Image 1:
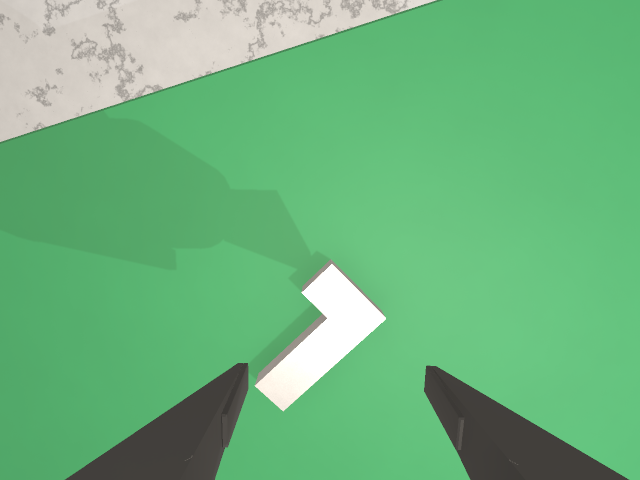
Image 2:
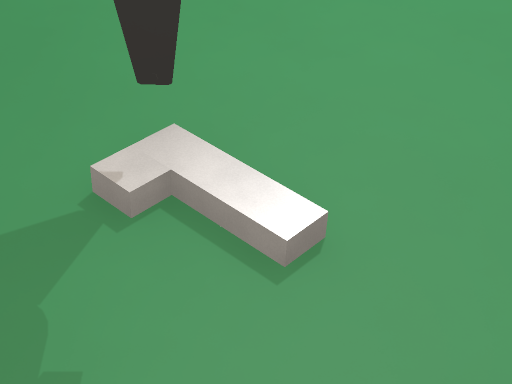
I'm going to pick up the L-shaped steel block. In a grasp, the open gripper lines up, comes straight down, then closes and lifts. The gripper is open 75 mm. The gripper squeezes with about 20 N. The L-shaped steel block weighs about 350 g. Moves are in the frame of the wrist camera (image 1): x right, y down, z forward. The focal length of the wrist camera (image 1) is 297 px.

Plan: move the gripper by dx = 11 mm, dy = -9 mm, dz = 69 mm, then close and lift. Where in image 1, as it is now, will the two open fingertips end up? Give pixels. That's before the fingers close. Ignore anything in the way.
[291, 314] and [405, 316]

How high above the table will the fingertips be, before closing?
11 mm

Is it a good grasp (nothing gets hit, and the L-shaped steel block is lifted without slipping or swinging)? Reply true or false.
true

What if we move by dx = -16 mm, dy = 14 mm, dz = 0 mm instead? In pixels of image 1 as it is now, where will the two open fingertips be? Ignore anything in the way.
[211, 408] and [387, 411]
